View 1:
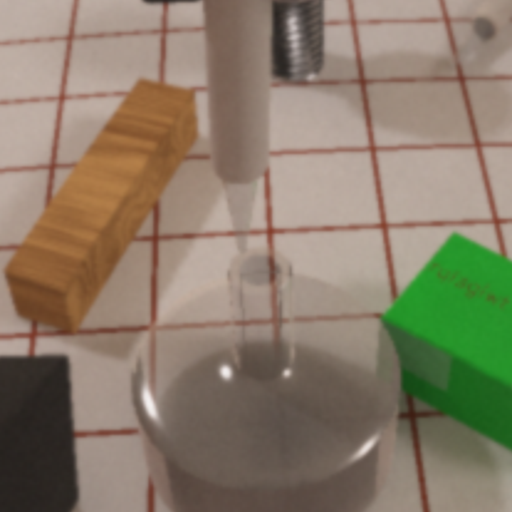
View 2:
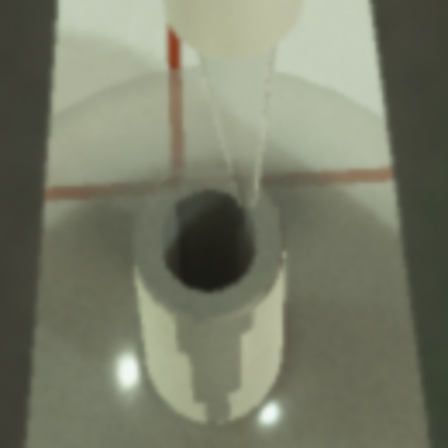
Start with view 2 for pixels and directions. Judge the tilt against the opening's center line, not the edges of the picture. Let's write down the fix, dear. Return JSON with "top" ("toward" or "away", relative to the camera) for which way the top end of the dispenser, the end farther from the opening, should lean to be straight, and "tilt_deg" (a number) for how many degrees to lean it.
{"top": "toward", "tilt_deg": 9}
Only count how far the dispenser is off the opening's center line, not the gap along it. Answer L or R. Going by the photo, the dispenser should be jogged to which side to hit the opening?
L
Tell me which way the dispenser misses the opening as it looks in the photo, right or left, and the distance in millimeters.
Right, 3.2 millimeters
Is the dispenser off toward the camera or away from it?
away
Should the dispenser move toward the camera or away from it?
toward
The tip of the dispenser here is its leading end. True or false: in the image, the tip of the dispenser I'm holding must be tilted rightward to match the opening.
False
